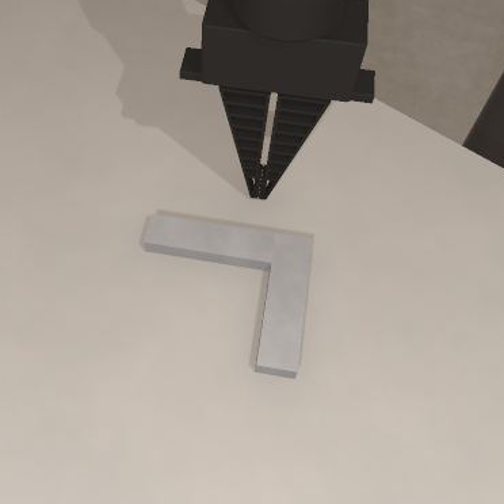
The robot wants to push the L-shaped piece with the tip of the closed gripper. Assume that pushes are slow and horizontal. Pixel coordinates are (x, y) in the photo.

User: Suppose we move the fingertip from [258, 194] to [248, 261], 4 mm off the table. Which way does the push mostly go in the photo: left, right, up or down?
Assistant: down

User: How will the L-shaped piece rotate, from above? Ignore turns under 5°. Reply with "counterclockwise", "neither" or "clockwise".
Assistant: neither
